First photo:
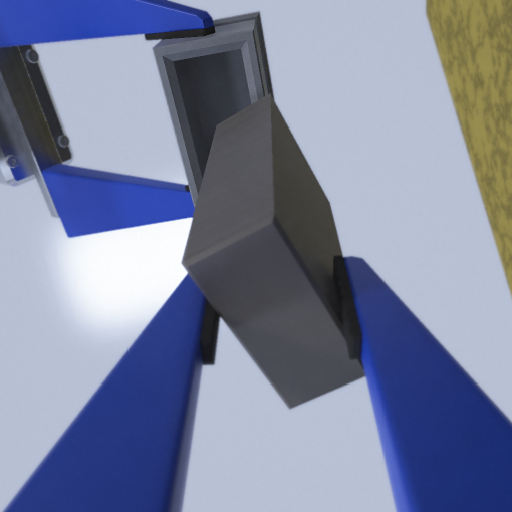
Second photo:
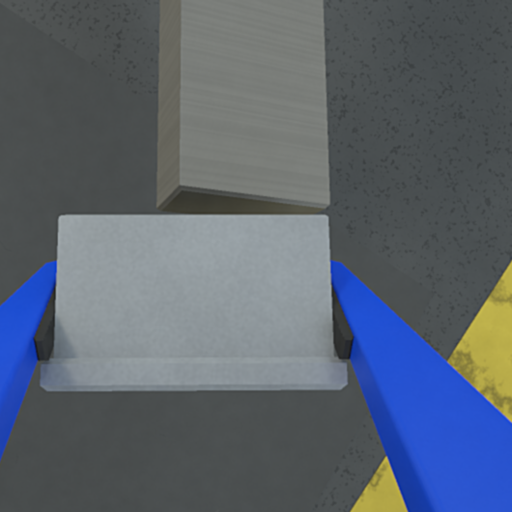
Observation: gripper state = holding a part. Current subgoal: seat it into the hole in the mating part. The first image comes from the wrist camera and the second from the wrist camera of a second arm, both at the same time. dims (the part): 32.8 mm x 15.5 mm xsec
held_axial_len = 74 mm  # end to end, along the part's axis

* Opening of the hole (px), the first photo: (221, 125)
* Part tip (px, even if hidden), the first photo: (275, 164)
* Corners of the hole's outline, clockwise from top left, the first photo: (171, 62), (240, 50), (265, 181), (204, 192)
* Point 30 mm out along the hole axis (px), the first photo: (211, 161)
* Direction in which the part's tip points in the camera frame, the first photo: [-0.02, -0.54, 0.84]
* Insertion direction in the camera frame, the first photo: [-0.02, -0.53, 0.85]
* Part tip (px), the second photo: (242, 209)
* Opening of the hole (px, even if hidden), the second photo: (194, 234)
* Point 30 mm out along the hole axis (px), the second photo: (193, 82)
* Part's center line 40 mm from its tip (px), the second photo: (240, 34)
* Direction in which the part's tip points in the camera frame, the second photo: [0.00, 0.99, -0.15]
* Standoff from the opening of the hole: 8.7 mm
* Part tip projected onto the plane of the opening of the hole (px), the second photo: (242, 250)
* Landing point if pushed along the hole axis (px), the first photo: (275, 154)

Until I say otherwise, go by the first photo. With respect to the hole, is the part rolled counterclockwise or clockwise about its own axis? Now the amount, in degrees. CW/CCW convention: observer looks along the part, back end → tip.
Counterclockwise, 19.7°

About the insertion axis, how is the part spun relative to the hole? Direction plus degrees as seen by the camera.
CCW 19.7°

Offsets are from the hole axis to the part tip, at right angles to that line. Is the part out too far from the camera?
Yes

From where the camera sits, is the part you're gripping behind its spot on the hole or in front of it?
Behind

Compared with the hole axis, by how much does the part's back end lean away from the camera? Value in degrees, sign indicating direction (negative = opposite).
0.4

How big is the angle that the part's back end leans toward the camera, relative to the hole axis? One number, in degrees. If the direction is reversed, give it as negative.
-0.4

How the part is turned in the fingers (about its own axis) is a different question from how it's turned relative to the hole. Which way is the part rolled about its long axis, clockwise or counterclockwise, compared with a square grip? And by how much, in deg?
Counterclockwise, 27.3°

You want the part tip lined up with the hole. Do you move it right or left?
Left

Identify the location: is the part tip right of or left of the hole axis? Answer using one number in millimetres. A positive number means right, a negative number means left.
15.3

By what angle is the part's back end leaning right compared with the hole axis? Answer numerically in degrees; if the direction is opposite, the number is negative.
0.3

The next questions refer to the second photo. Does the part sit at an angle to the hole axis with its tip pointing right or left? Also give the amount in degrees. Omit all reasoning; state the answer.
Left, 0.4°

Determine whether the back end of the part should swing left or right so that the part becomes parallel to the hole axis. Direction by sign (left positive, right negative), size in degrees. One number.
0.4
